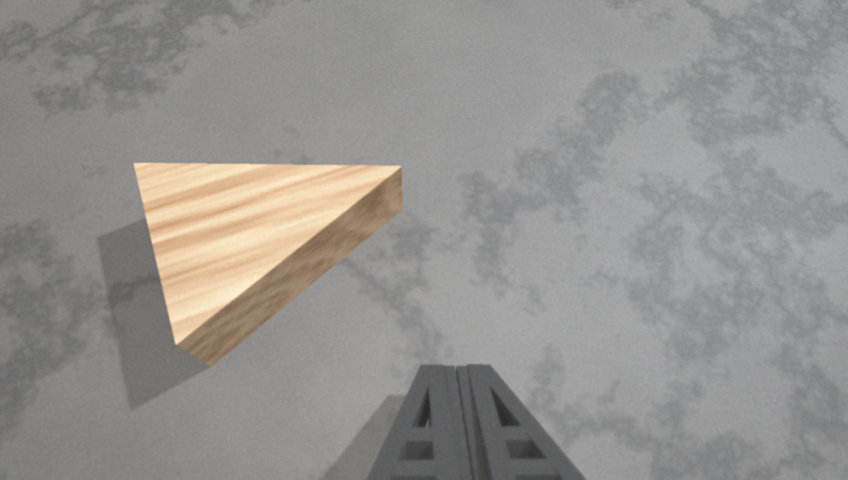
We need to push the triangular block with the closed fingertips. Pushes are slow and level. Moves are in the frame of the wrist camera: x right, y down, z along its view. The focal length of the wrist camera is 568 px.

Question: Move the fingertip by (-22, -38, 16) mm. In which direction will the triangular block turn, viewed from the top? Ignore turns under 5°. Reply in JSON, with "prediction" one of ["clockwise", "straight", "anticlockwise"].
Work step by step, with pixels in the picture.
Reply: The push goes from (455, 378) to (357, 197).
In the picture, it goes mostly up.
The center of mass is at (253, 239). Projected to the push's height, it's at (255, 243).
The push's line passes right of the center of mass.
Pushing up, right of the center of mass, turns it counterclockwise.
Answer: {"prediction": "anticlockwise"}

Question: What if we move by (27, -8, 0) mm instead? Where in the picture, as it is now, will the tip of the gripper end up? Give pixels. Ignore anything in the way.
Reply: (586, 338)
